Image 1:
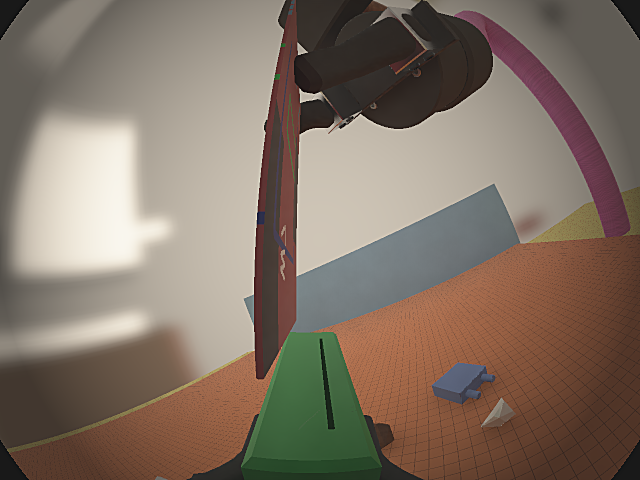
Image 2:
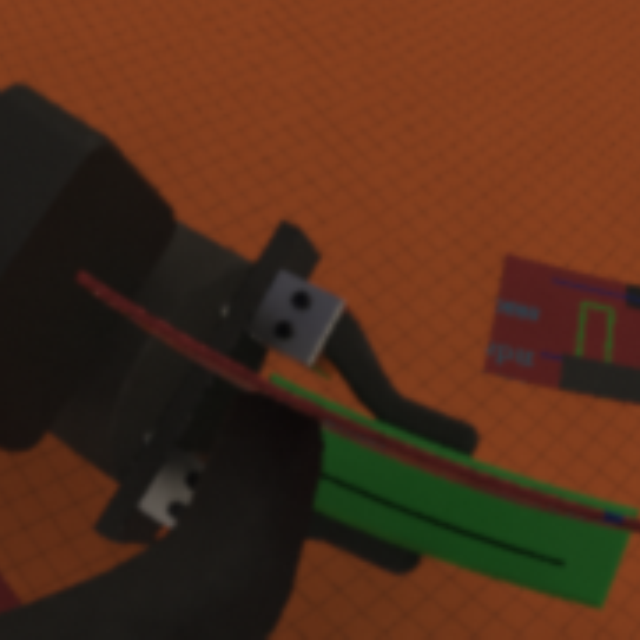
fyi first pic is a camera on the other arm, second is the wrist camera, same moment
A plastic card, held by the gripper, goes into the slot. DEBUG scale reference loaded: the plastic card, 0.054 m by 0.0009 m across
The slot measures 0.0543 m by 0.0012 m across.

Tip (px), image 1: [286, 336]
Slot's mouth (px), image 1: [324, 368]
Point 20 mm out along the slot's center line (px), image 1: [324, 300]
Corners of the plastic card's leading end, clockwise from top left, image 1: [293, 321], [296, 321], [266, 376], [258, 375]
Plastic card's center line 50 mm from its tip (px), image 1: [290, 137]
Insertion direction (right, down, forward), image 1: [0.00, 1.00, -0.09]
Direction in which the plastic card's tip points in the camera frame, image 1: [0.01, 0.98, -0.21]
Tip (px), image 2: [370, 446]
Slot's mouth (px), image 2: [420, 516]
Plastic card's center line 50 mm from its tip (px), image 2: [375, 444]
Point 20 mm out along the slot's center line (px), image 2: [413, 519]
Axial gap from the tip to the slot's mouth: 13.9 mm
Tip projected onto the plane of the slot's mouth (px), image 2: [378, 450]
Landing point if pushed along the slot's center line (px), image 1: [288, 389]

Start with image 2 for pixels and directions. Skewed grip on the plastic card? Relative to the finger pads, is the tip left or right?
Left

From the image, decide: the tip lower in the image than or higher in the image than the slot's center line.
Higher

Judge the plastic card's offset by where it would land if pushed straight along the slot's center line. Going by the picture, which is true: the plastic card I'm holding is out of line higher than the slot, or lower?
higher

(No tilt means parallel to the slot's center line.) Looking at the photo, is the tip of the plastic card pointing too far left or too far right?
It's pointing too far left.

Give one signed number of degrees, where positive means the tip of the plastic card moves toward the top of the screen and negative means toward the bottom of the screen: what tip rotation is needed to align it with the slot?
-3

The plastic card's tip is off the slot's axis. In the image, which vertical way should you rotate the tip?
Down

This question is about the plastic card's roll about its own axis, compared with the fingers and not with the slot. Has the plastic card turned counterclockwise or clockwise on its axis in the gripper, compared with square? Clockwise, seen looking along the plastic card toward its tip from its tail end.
Clockwise

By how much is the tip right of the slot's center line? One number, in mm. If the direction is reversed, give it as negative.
-7.9

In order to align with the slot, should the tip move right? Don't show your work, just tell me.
Yes
